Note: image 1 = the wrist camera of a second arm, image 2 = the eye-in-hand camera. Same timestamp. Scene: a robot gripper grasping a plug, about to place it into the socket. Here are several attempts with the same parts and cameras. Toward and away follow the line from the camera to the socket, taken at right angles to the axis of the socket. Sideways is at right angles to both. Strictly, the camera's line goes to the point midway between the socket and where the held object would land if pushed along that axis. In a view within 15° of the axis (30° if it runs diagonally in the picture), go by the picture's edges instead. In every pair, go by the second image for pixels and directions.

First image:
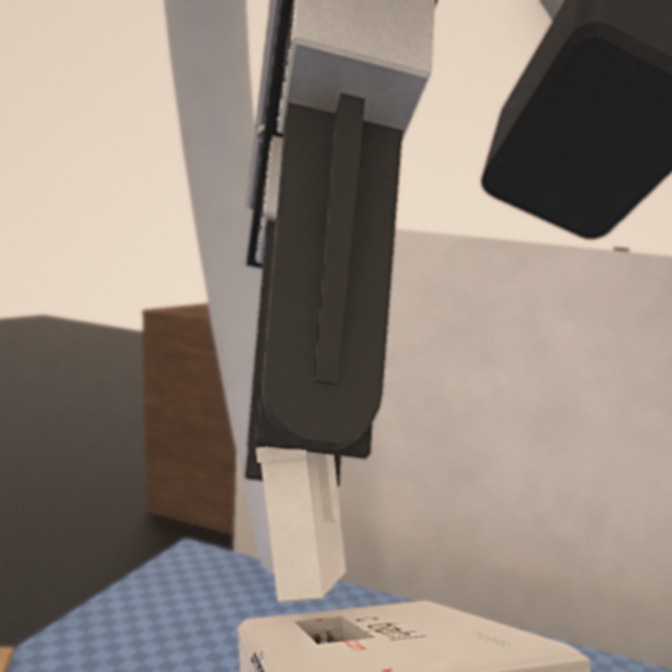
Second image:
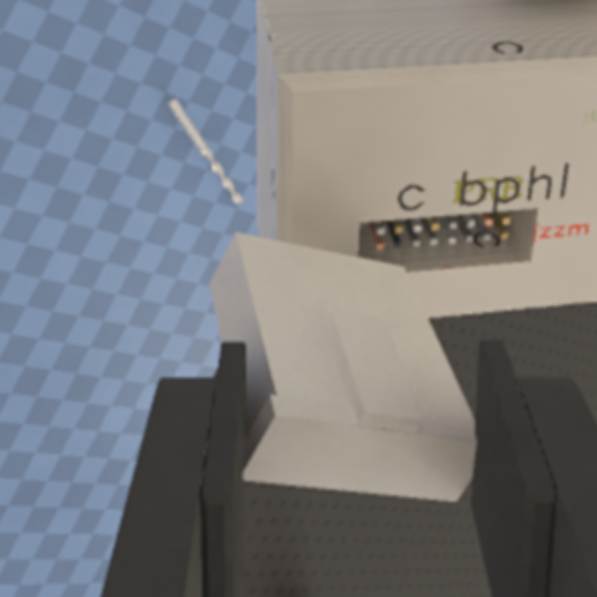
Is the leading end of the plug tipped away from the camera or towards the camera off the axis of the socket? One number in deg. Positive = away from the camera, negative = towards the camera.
-4.8
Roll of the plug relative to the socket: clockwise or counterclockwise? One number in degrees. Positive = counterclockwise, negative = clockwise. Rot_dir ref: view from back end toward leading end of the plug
-23.2
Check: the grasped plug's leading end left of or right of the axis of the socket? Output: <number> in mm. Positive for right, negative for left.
-14.7
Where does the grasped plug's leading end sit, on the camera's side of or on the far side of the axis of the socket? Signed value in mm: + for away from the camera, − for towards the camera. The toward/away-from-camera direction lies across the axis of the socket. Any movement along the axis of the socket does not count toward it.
-5.8

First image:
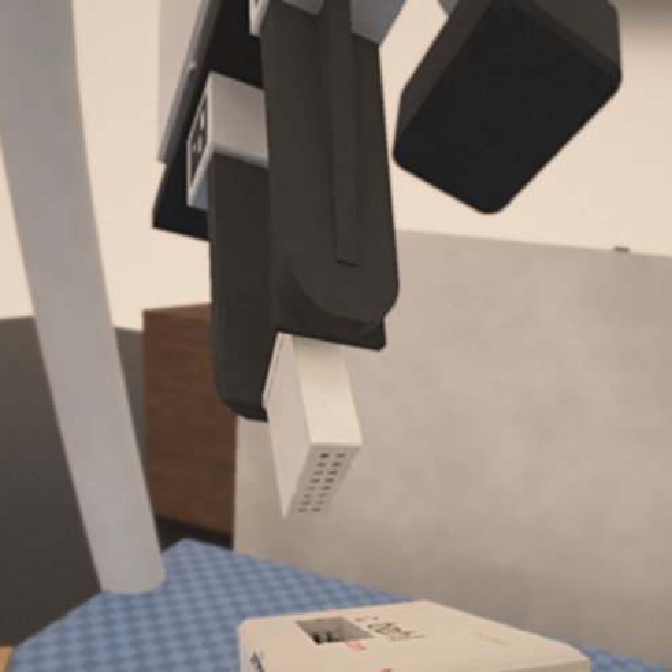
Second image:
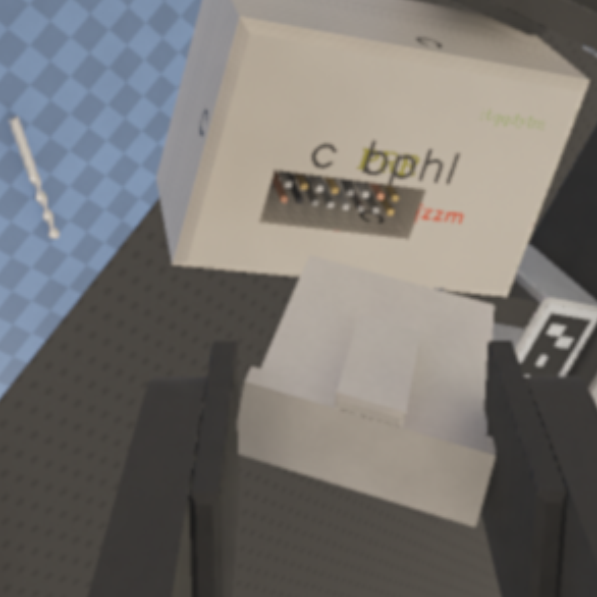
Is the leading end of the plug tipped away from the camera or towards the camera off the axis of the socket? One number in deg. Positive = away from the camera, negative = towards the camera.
16.8
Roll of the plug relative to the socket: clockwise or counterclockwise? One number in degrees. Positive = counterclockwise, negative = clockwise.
5.7
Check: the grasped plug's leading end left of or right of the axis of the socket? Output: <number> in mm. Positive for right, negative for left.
-0.1
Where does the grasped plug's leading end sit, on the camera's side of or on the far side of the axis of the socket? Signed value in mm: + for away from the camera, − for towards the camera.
0.1

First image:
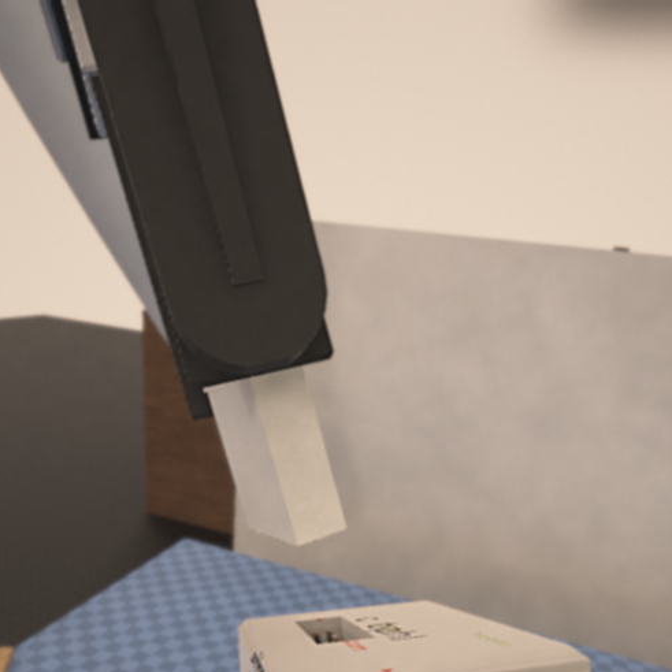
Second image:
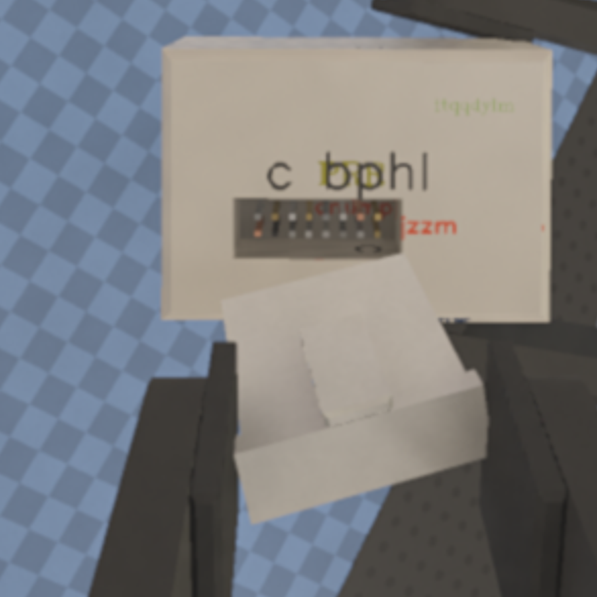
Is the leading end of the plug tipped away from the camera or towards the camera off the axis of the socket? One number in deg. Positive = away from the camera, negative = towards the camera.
-13.8
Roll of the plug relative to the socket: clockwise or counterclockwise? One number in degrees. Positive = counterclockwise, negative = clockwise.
11.8
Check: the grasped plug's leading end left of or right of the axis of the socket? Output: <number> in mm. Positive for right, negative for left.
0.1
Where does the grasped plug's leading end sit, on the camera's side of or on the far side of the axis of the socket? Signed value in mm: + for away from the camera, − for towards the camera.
4.0
